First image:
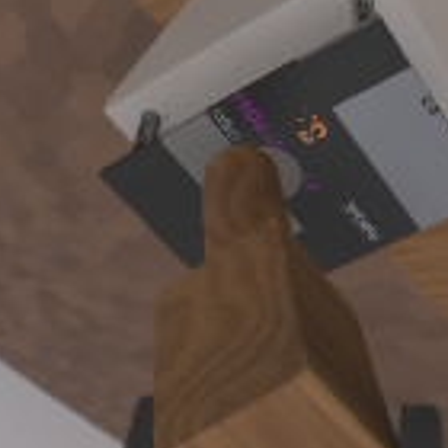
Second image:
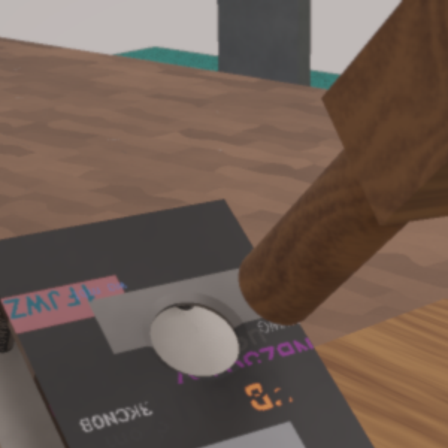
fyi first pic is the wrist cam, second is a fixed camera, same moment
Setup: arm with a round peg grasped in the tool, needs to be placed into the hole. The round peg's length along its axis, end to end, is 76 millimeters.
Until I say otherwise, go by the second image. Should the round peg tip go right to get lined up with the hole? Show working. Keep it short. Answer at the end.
Tip at [272, 291], hole at [196, 334]
Gap along the axis ≈ 11.8 mm
Pushed straight in, it lands at [253, 332]
Its miss has a component of 51.5 px right
Scale that way ≈ 5.58 px/mm
Offset = 51.5 / 5.58 = 9.2 mm
Answer: no
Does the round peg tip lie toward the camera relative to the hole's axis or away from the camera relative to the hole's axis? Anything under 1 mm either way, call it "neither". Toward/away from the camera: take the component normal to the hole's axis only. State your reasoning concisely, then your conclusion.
The second image: tip at [272, 291], hole at [196, 334]
The first image: tip at [240, 176], hole at [263, 181]
Let g be the gap along the axis, d the offset away from the second image's camera, and s the offset to the right in the second image
s ≈ 9.2 mm
In the second image it looks 11.8 mm out along the axis: 0.64 g + 0.77 d - 0.03 s = 11.8
In the first image it looks -4.5 mm across the axis (right is positive): -0.99 d + 0.13 s = -4.5
Solving: g = 11.9 mm, d = 5.8 mm
Answer: away
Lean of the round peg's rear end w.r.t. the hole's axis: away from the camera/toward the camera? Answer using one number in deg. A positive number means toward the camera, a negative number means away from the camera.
5
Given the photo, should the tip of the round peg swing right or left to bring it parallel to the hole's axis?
right
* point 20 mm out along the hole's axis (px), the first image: [260, 245]
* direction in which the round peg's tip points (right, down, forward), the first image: [-0.21, -0.45, 0.87]
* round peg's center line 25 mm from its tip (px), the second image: [345, 217]
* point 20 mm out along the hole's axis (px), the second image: [225, 262]
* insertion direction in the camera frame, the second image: [-0.28, 0.58, 0.76]
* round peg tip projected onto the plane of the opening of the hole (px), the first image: [244, 141]
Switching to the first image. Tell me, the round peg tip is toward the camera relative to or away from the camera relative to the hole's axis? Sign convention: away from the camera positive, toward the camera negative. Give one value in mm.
-9.8
